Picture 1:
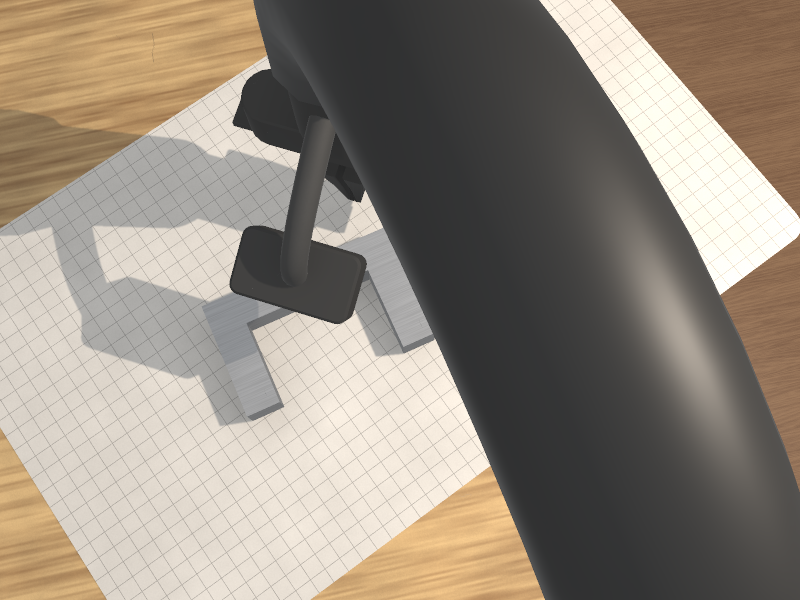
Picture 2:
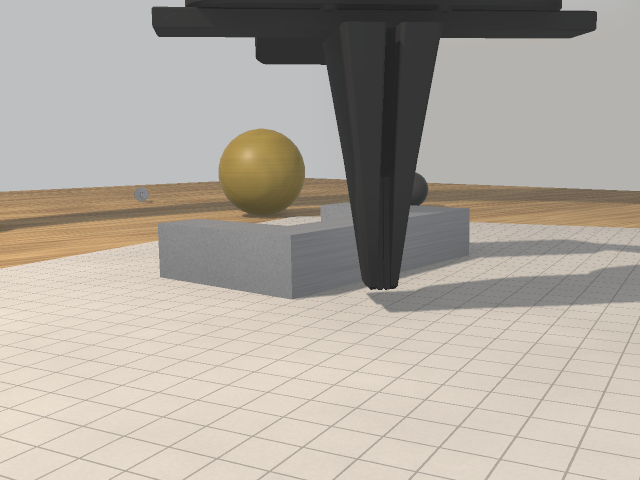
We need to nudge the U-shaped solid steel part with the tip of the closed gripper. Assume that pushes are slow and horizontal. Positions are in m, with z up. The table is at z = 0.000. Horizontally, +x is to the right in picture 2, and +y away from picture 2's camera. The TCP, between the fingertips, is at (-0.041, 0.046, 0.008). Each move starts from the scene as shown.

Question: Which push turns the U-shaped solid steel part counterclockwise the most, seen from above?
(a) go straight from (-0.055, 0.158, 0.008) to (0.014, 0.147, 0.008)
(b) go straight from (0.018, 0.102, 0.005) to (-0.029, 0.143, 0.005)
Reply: (b)

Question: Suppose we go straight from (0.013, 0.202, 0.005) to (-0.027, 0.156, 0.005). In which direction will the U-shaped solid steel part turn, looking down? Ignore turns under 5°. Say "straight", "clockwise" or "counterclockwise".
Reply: straight

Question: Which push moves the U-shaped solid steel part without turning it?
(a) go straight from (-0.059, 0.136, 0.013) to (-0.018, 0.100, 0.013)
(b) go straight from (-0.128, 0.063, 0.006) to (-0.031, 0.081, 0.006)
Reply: (a)

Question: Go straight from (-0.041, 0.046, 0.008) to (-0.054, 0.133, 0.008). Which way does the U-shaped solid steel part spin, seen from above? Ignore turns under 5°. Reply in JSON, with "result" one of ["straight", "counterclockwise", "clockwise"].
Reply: {"result": "clockwise"}

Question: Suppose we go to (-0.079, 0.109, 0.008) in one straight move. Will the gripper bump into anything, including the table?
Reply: Yes.

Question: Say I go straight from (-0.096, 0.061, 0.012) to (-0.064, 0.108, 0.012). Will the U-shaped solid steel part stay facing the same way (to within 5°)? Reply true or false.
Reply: true
